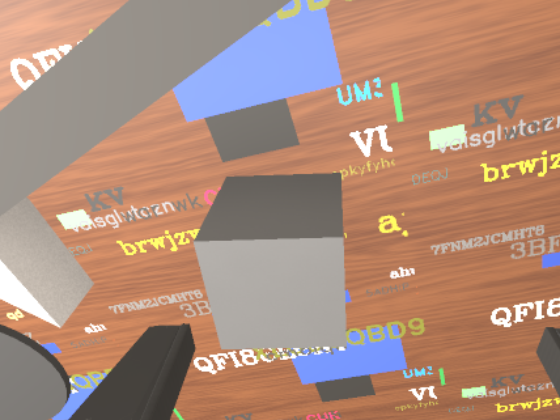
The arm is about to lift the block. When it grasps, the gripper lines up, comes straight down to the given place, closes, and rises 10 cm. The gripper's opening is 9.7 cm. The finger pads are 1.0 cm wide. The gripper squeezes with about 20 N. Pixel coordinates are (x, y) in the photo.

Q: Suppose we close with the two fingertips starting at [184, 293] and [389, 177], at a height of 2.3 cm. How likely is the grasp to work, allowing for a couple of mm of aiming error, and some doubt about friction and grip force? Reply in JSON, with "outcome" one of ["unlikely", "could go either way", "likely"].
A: {"outcome": "likely"}
